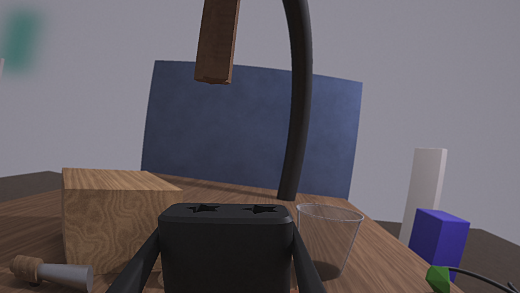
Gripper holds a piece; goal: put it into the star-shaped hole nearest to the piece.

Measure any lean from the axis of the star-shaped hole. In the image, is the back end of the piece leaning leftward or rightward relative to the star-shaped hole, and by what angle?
Rightward, 5°
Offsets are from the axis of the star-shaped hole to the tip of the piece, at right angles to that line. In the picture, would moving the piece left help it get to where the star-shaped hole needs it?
Yes
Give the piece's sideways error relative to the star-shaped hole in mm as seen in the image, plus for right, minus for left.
+4 mm
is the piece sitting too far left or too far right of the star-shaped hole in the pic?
too far right
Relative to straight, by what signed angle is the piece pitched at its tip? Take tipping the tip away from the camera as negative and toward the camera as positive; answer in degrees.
-3°
